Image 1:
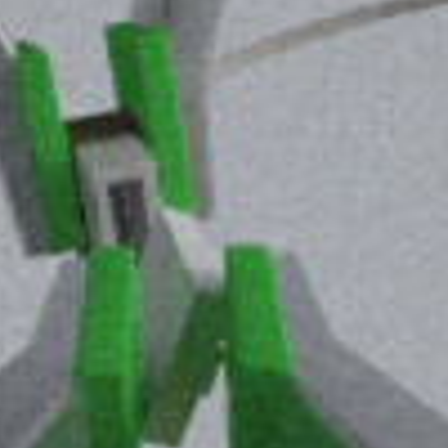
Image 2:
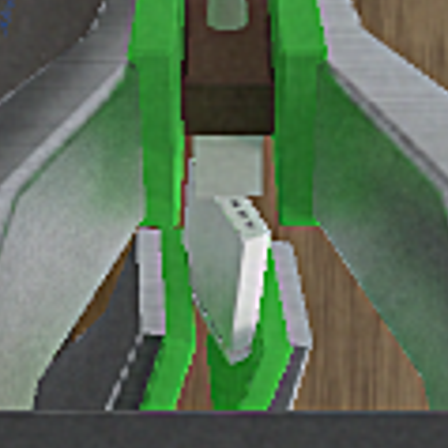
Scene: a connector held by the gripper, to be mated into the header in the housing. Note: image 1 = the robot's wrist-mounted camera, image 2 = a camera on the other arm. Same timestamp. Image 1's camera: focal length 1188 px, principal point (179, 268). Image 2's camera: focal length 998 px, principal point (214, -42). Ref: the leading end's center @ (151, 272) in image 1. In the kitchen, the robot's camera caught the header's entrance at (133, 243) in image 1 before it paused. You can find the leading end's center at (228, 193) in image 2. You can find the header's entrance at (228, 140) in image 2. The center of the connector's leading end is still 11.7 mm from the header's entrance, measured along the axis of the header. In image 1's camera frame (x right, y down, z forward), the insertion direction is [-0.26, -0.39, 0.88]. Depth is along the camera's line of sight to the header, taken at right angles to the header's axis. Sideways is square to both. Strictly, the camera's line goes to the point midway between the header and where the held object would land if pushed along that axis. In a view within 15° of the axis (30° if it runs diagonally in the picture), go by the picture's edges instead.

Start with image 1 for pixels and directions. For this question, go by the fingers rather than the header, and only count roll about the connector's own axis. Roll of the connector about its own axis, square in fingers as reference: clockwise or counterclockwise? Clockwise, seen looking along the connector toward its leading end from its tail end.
Clockwise
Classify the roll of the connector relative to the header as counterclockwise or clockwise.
Clockwise
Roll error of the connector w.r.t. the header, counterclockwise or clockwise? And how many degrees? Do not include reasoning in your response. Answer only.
Clockwise, 27°
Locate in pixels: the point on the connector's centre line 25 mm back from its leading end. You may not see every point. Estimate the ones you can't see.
(181, 353)
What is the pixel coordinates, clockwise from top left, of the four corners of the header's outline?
(106, 183), (141, 176), (159, 299), (126, 306)
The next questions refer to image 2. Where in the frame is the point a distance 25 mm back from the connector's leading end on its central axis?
(216, 293)
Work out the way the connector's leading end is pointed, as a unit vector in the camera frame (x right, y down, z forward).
[0.08, -0.85, -0.53]
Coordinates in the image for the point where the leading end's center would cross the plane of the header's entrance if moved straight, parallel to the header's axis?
(227, 140)
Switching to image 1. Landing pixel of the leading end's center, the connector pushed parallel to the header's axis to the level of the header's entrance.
(133, 243)
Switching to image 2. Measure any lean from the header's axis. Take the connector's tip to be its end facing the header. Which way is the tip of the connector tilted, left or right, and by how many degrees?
Right, 5 degrees
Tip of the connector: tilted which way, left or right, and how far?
5° to the right
